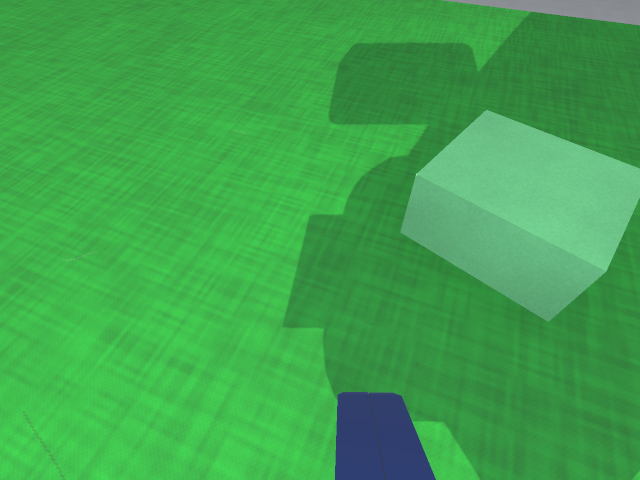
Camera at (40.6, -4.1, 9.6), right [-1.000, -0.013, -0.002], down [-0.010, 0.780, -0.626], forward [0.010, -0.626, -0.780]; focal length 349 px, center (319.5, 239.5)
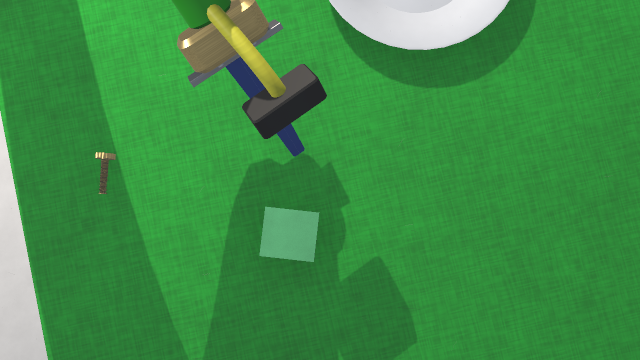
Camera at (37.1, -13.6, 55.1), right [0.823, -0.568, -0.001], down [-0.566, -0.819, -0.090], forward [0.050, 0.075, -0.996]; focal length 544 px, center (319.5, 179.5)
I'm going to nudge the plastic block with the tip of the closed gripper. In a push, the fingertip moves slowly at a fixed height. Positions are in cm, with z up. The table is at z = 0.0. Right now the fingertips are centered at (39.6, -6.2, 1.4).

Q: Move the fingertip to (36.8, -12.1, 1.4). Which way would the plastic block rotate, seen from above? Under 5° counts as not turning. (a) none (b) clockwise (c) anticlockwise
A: b

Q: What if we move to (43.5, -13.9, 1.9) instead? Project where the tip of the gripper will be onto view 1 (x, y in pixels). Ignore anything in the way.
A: (240, 159)

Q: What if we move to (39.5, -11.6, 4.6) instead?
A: (368, 131)

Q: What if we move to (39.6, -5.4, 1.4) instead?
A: (370, 443)

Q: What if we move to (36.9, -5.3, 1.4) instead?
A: (505, 448)

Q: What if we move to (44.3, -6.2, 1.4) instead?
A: (156, 397)
